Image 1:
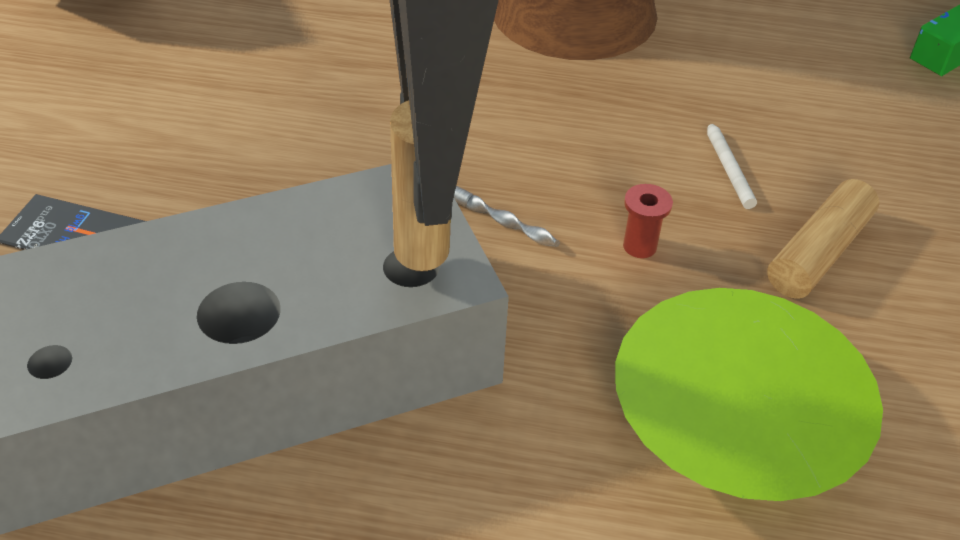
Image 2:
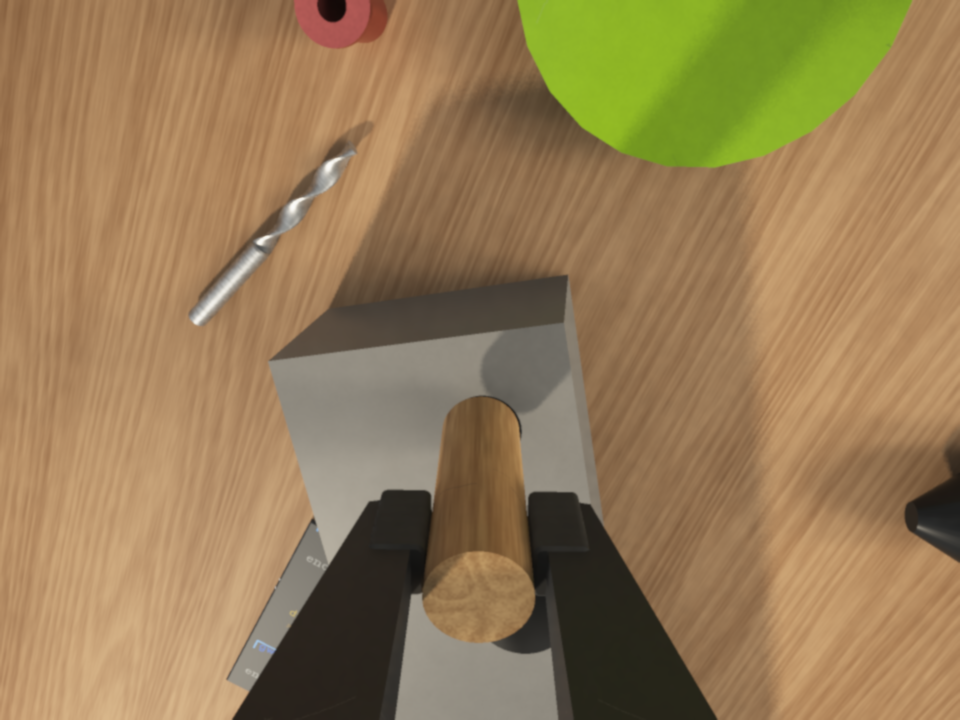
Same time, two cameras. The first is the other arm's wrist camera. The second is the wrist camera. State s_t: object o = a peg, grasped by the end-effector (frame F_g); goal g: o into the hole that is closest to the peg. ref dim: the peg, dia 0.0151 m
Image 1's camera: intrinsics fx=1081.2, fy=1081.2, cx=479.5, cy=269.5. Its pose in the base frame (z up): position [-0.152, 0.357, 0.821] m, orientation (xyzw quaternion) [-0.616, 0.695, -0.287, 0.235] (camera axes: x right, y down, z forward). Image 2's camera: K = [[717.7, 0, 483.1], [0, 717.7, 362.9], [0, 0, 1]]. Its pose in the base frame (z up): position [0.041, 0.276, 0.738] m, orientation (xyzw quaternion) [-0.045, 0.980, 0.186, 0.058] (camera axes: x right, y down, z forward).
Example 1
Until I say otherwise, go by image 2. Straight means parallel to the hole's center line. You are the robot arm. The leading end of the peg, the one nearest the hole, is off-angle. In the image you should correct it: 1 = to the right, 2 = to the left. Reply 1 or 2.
1
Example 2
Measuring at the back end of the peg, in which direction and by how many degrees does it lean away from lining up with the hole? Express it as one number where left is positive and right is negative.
-7°
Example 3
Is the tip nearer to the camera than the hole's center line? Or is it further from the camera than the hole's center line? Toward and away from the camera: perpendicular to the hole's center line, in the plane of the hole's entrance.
Nearer
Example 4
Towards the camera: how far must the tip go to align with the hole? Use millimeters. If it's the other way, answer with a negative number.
-3
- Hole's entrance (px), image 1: (411, 266)
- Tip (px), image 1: (421, 248)
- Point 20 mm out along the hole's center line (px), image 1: (409, 213)
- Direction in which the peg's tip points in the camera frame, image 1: [-0.05, 0.59, 0.81]
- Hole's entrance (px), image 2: (484, 429)
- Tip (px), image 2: (480, 431)
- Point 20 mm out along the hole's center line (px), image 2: (470, 478)
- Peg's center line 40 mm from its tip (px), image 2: (479, 556)
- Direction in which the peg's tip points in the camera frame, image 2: [0.00, -0.37, 0.93]
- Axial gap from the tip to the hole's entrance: 7 mm
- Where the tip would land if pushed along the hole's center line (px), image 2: (485, 416)
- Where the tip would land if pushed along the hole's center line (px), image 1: (422, 265)
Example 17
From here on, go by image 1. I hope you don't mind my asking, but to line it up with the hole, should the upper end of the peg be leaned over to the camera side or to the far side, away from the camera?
Far side
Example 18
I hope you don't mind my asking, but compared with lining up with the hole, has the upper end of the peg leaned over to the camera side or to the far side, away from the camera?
Camera side
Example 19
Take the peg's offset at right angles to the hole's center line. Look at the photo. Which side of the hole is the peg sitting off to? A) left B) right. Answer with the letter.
B
